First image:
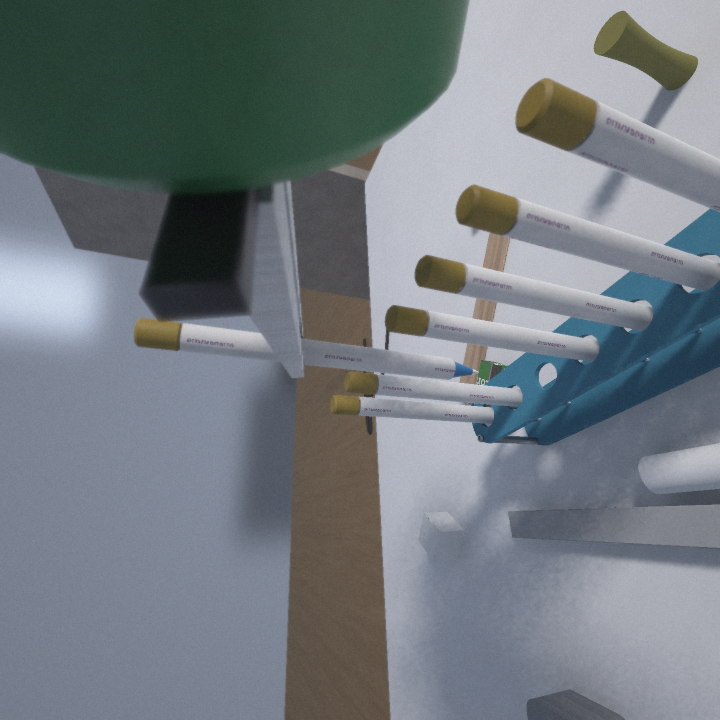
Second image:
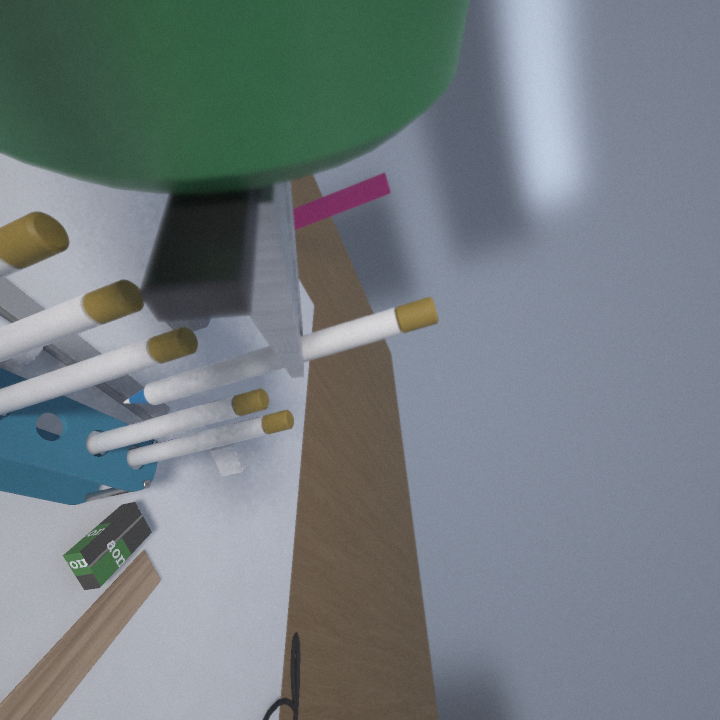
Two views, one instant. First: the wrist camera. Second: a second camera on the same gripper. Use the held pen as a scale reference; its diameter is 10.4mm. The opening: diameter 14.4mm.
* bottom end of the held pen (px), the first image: [478, 372]
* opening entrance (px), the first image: [545, 375]
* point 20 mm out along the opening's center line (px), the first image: [514, 372]
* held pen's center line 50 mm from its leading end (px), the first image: [384, 361]
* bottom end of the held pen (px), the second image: [124, 402]
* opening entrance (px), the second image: [52, 426]
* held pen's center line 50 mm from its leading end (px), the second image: [216, 375]
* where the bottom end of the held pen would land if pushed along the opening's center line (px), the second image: [56, 422]
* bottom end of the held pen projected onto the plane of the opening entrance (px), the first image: [545, 380]
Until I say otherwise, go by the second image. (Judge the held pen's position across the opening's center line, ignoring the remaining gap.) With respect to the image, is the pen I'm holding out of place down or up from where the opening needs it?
up
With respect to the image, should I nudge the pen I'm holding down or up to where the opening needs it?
down
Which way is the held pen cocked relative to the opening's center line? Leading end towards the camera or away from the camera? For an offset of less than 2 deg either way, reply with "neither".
neither
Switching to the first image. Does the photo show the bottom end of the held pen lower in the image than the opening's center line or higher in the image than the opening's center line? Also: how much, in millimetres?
lower, 2.3 mm
